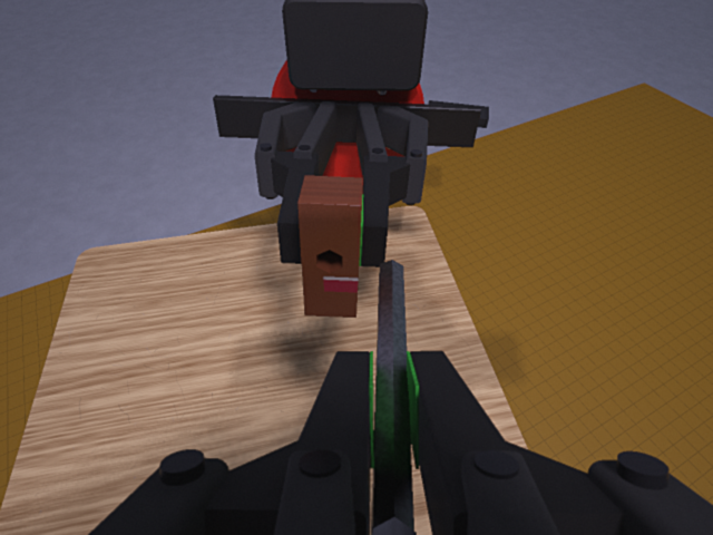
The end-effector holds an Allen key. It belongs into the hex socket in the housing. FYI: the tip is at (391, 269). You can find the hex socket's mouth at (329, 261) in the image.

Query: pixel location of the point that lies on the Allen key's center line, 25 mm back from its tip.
(391, 332)
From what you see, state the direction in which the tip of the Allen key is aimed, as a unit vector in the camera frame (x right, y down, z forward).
[0.06, -0.62, 0.78]
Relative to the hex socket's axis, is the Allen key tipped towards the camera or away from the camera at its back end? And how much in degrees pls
0°
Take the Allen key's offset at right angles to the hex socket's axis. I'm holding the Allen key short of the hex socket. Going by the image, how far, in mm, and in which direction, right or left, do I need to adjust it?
18.0 mm, left
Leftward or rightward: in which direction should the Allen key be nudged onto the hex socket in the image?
Leftward
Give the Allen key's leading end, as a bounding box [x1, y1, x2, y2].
[380, 260, 401, 277]
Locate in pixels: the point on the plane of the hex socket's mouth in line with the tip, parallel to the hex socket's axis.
(391, 268)
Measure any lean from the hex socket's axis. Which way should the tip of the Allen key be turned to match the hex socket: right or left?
Left
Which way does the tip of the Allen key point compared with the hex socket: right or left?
Right
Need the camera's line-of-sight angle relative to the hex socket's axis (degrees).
38
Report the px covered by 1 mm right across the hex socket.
3.4
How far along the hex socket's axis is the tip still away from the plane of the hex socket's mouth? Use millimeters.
0.3 mm
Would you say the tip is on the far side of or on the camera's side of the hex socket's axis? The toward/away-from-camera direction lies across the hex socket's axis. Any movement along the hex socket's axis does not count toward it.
far side
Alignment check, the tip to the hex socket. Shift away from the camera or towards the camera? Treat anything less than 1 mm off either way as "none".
towards
